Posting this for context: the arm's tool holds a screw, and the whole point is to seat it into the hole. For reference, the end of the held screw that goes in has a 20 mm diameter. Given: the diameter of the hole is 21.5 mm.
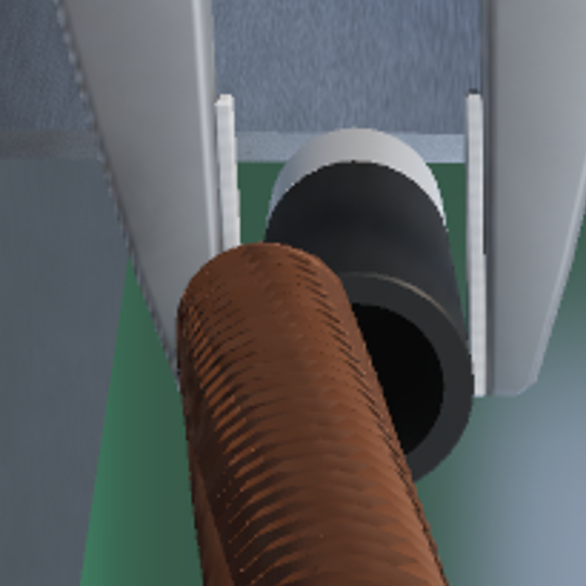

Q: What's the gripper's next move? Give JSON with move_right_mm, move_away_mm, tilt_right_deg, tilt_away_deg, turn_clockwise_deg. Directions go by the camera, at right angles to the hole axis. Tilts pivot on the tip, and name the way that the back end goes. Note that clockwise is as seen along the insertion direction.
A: {"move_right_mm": 11.5, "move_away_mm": 13.4, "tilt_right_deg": -7, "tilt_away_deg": -3, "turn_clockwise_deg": 0}

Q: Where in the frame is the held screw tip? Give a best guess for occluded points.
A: [262, 324]

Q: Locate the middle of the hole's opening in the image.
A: [357, 388]

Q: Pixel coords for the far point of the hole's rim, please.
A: [351, 469]

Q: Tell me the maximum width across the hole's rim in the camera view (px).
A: 173 px

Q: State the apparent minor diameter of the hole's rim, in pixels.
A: 165 px

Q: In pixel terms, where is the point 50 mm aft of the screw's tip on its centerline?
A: [305, 507]

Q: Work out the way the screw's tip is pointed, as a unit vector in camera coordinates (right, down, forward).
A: [-0.16, -0.44, 0.89]

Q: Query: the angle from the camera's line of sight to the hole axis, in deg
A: 17 deg

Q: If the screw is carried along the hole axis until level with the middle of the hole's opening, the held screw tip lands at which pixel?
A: [270, 275]

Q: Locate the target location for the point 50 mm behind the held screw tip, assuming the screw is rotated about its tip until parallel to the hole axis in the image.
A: [240, 474]
